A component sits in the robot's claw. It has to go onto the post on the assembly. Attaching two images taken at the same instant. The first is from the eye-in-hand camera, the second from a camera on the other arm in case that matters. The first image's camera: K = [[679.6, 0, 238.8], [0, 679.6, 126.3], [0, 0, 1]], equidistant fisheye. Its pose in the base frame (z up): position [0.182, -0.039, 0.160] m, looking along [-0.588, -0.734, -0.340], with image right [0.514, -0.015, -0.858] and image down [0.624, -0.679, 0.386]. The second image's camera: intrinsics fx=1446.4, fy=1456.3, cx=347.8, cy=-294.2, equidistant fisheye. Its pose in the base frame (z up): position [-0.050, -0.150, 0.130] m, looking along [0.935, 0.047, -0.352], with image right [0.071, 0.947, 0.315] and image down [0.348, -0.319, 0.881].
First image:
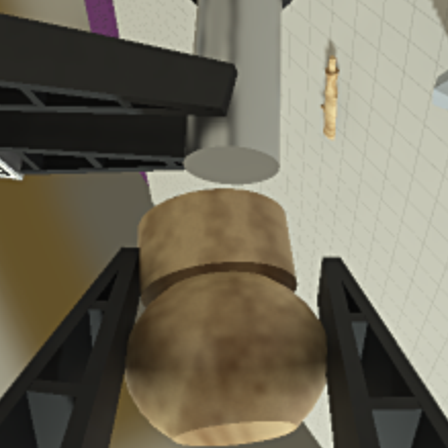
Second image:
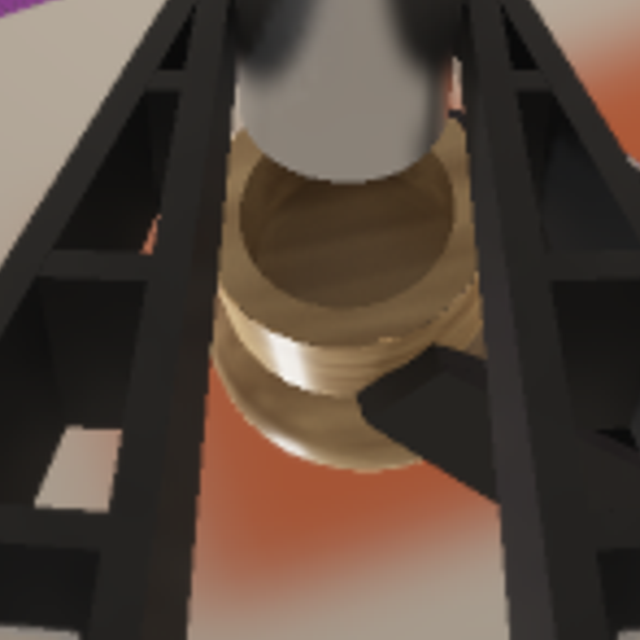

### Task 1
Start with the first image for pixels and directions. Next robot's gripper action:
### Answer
Tilt the component's back end 8° left and 10° to the far side, pivoting on its leading end. Move the component 3.5 mm right. Then slide it straight on.
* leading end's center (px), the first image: x=212, y=226
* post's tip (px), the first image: x=231, y=166
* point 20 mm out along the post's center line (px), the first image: x=227, y=253
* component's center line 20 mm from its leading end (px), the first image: x=221, y=313
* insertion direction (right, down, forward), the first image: [0.04, -0.89, 0.45]
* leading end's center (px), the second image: x=346, y=209
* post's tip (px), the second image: x=343, y=99
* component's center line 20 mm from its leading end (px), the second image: x=361, y=281
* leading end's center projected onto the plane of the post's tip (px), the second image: x=351, y=124
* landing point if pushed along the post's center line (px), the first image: x=215, y=166
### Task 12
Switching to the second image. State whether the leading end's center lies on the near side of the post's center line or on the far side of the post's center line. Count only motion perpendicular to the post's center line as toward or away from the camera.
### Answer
near side
